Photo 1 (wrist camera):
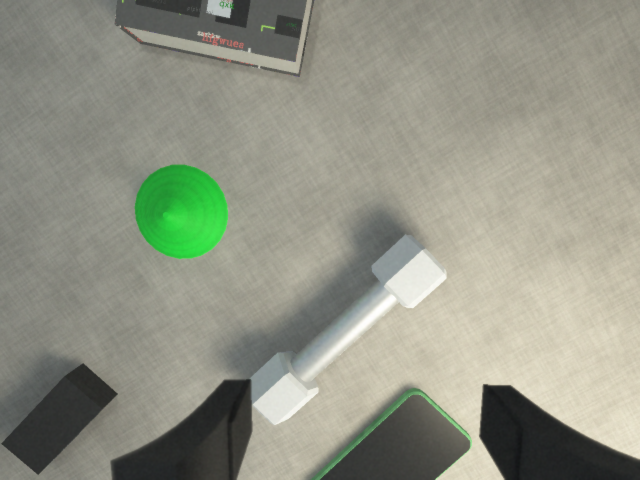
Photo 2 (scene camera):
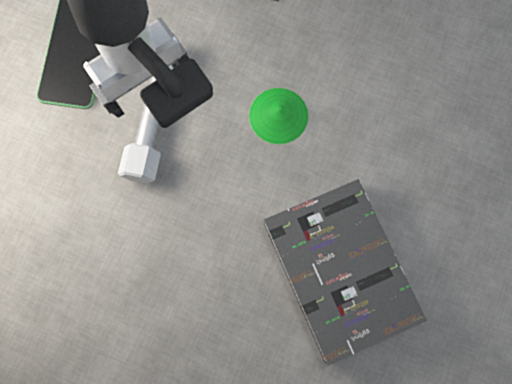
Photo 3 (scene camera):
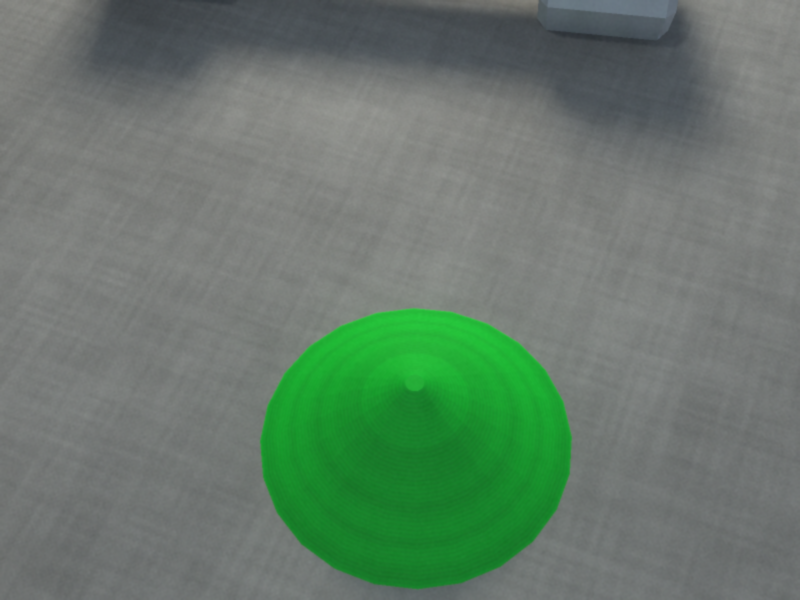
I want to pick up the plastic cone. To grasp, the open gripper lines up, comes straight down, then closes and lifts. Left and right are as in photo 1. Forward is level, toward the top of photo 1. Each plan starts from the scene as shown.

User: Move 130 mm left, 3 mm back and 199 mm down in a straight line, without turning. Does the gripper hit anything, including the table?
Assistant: No

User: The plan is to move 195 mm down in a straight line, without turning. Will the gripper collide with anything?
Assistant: Yes.

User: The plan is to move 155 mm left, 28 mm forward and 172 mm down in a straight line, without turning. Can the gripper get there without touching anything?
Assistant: Yes

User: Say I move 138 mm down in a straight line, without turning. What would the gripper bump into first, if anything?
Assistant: Nothing
